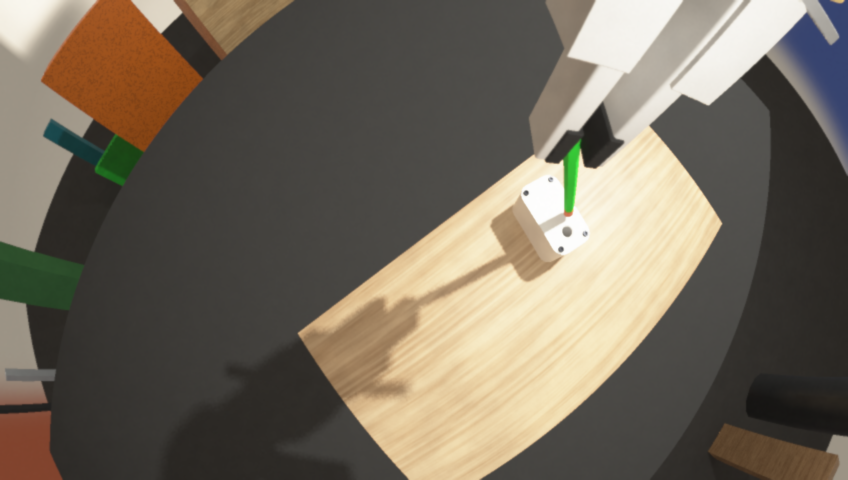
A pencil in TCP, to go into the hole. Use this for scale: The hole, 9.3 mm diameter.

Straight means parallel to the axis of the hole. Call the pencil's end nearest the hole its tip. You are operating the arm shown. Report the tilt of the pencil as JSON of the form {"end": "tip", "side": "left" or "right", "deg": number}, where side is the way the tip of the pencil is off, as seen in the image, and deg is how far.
{"end": "tip", "side": "right", "deg": 20.6}
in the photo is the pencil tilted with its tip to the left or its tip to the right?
right
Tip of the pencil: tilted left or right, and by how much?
Right by 20.6°
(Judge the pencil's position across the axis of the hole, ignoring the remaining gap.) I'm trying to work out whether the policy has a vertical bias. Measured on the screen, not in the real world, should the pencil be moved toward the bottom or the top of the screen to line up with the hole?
Bottom
